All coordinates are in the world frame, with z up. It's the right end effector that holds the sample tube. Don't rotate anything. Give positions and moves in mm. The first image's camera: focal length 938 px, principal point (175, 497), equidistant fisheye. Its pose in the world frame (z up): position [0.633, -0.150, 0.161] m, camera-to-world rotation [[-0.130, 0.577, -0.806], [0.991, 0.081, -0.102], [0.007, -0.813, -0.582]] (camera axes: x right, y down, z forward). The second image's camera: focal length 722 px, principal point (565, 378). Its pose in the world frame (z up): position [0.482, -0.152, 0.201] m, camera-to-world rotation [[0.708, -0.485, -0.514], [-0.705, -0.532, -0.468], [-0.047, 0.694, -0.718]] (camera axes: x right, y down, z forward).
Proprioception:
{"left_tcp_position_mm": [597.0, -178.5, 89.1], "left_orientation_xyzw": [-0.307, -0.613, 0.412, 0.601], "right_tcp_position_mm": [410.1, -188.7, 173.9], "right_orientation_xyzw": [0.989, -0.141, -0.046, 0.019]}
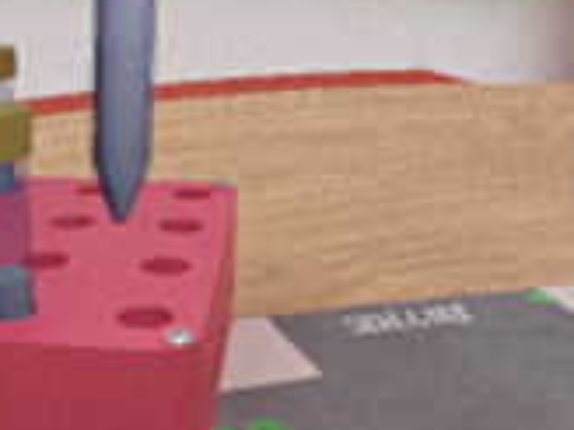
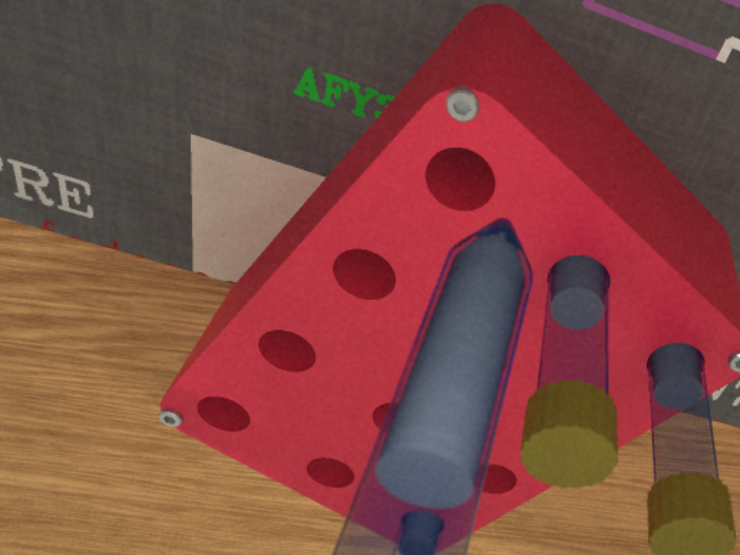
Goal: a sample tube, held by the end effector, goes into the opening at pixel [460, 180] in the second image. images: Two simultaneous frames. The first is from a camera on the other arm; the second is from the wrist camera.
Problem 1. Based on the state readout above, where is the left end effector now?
[597.0, -178.5, 89.1]
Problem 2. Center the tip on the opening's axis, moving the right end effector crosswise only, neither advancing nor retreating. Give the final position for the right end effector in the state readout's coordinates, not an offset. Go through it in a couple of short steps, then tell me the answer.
Now at [410.1, -188.7, 173.9]
Move by [-16.1, 3.5, 0.0]
x: 410.1 - 16.1 = 394.0
y: -188.7 + 3.5 = -185.2
z: 173.9 + 0.0 = 173.9
Answer: [394.0, -185.2, 173.9]
